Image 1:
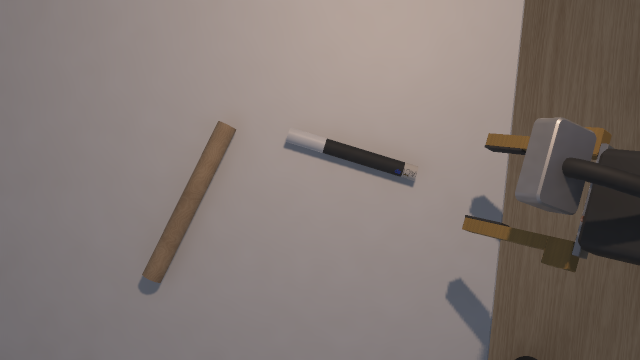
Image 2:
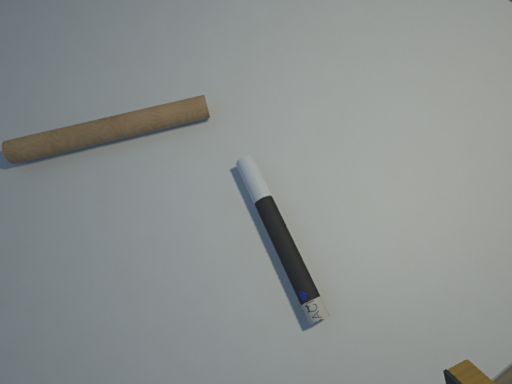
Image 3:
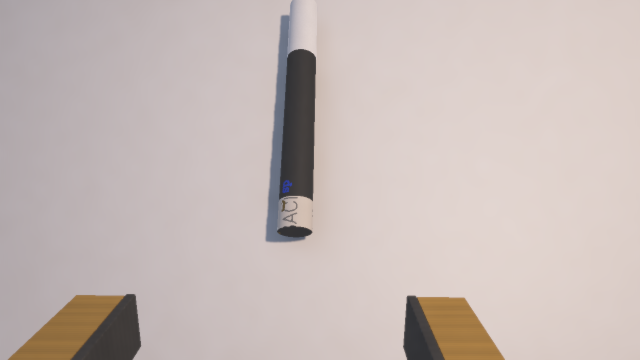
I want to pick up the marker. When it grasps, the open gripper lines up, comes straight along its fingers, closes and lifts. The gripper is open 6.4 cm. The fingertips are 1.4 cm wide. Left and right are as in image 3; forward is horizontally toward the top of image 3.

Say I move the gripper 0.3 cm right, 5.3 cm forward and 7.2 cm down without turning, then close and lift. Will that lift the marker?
Yes

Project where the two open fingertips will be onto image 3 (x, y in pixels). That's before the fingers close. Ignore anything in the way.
(227, 216) and (368, 217)
